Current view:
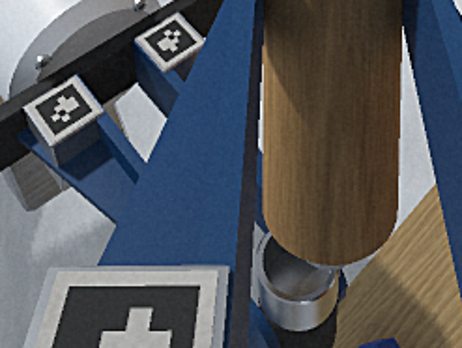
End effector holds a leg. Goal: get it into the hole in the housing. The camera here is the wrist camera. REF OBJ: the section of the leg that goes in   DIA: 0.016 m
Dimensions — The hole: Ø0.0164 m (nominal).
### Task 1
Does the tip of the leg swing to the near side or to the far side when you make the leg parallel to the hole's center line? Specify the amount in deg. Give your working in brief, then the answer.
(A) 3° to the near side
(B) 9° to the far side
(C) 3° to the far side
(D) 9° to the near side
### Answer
If it were straight, the leg would be seen about 28° from end-on
It's seen about 37° from end-on
Its back end leans 37 - 28 = 9° to the far side, so its tip points to the near side
Answer: B

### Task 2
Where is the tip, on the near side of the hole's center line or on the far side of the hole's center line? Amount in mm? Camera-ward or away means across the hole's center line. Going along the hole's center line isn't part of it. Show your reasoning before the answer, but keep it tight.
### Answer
Tip at (329, 239), hole at (297, 258)
Gap along the axis ≈ 7.6 mm
Pushed straight in, it lands at (328, 257)
Its miss has a component of 2.5 px to the far side
Scale that way ≈ 4.37 px/mm
Offset = 2.5 / 4.37 = 0.6 mm
Answer: 0.6 mm to the far side

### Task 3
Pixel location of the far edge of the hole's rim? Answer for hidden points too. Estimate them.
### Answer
(298, 224)

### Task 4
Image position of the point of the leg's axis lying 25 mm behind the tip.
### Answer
(330, 159)

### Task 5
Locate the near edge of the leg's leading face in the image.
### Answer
(329, 269)

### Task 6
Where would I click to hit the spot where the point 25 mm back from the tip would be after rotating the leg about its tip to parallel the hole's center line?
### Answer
(331, 175)
